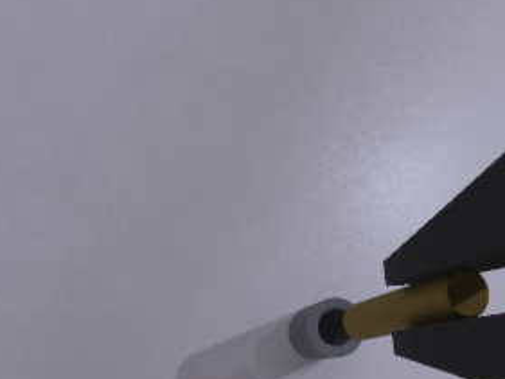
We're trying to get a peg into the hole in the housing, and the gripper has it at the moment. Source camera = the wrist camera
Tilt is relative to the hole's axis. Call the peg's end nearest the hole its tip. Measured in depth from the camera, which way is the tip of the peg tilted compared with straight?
Toward the camera
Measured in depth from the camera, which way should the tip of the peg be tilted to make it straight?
Away from the camera
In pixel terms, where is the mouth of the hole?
(336, 327)
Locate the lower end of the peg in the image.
(360, 321)
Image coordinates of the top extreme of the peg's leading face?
(356, 305)
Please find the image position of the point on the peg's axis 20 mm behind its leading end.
(404, 309)
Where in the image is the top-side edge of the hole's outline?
(331, 309)
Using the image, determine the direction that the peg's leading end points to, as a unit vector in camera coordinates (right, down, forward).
[-0.34, 0.09, 0.94]
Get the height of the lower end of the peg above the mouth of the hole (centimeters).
1.79
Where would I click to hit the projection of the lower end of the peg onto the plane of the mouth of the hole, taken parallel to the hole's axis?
(333, 328)
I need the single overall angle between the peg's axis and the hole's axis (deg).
3
